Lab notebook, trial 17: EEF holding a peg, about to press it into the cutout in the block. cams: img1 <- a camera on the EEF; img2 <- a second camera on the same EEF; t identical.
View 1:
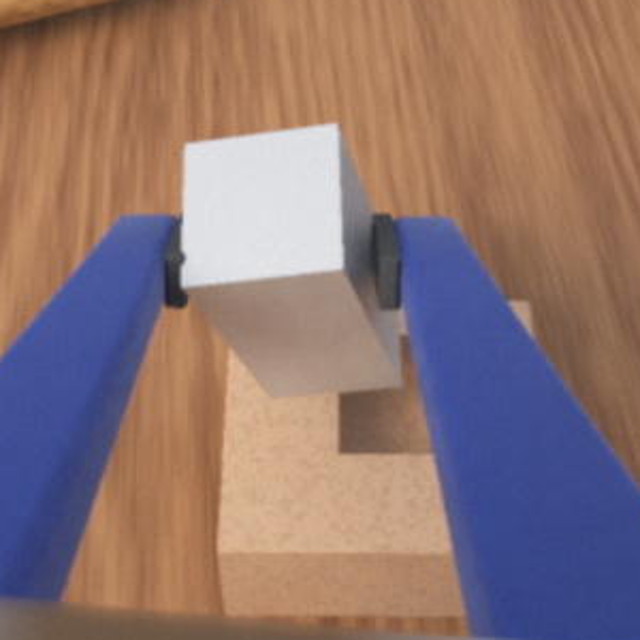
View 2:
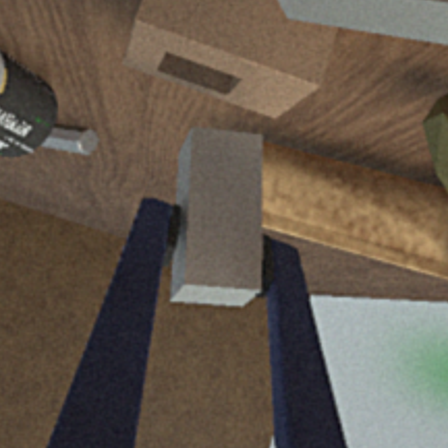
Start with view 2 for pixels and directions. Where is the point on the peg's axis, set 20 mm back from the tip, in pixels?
(216, 234)
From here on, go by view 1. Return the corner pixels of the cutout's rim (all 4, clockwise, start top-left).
(337, 335), (472, 335), (483, 454), (338, 453)
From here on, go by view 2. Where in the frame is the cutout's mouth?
(198, 74)
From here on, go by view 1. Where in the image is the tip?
(333, 330)
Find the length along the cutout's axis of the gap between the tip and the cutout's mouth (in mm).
13.0
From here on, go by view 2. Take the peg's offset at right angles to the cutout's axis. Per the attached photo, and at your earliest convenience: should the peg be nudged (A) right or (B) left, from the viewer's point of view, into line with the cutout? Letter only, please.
B
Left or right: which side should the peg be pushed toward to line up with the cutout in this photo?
left
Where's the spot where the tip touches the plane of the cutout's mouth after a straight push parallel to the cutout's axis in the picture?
(237, 88)
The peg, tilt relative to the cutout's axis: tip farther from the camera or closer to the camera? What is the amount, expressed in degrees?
13° farther
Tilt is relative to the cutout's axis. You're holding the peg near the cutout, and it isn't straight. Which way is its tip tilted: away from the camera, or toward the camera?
away
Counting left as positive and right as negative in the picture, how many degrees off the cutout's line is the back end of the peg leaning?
-14°
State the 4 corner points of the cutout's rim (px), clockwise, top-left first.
(165, 51), (242, 79), (227, 95), (156, 70)
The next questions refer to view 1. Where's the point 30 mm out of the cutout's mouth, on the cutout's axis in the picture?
(423, 233)
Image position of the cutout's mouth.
(407, 392)
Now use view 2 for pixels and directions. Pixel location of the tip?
(219, 144)
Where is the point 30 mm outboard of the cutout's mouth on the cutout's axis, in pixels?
(153, 206)
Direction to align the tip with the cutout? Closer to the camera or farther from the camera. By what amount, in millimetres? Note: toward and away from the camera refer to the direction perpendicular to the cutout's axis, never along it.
0.8 mm closer
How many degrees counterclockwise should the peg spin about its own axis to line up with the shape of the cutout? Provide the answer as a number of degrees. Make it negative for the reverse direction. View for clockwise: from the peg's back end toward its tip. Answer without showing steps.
0
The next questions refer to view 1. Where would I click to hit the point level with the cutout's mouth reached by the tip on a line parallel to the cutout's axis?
(332, 393)
